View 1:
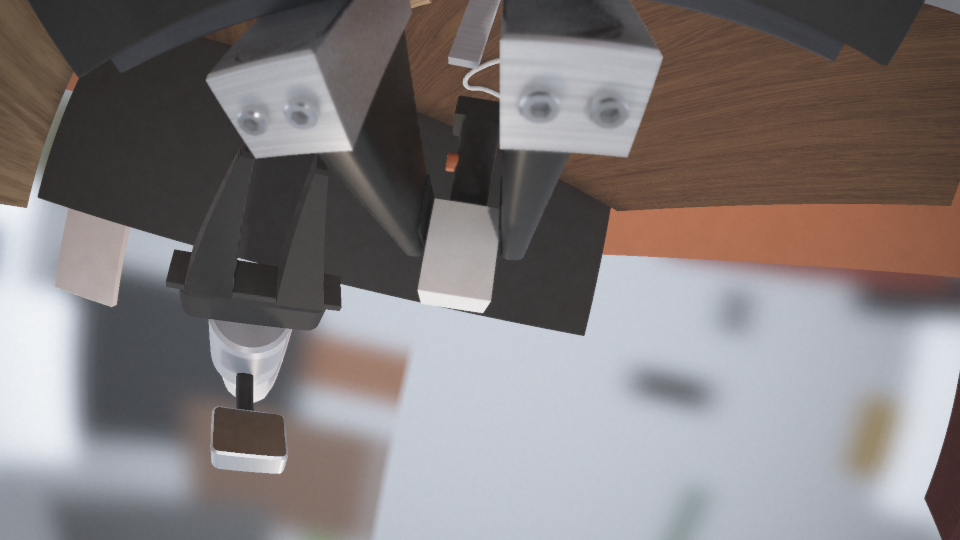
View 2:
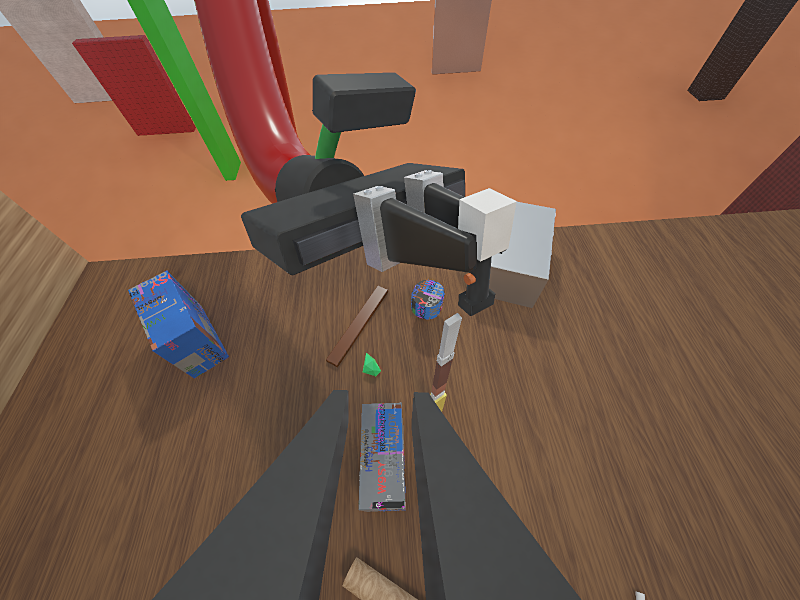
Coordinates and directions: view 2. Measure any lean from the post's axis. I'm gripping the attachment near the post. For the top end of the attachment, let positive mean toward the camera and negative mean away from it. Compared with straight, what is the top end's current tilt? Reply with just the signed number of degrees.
-12
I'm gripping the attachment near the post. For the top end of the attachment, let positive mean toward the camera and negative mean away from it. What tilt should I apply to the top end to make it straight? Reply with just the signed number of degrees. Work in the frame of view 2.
12
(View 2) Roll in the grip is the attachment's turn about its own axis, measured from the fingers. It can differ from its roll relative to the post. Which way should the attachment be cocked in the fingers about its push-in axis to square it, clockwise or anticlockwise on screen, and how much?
anticlockwise, 9°
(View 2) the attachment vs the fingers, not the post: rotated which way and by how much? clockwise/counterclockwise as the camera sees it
clockwise, 9°
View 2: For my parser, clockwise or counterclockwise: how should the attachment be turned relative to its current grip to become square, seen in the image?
counterclockwise
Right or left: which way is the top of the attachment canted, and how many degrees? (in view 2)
Left, 7 degrees
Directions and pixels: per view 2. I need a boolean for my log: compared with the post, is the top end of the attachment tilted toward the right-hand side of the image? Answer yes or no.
no
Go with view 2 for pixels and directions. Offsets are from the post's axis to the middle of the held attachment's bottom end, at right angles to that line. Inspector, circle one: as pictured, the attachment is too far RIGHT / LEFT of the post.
Right
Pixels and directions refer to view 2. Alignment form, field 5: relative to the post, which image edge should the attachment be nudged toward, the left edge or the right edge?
Left edge
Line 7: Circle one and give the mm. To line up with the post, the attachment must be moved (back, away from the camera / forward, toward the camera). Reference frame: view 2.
Forward, toward the camera, 5.1 mm
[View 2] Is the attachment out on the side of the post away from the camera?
Yes
